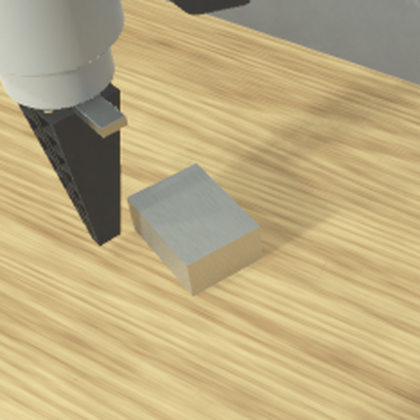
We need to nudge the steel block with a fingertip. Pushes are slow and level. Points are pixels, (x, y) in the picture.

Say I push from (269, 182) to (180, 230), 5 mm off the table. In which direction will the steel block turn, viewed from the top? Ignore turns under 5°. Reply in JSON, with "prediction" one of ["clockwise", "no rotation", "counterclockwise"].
{"prediction": "counterclockwise"}
